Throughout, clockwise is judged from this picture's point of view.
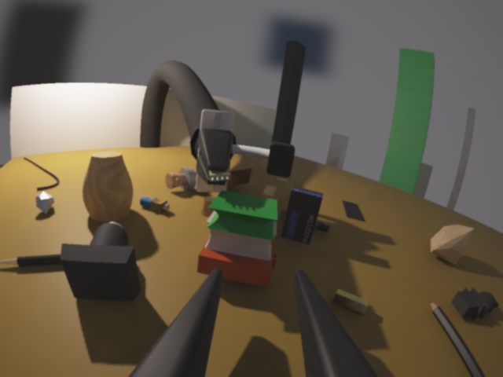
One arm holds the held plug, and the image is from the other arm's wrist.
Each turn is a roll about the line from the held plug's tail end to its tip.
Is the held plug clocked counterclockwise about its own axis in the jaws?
yes
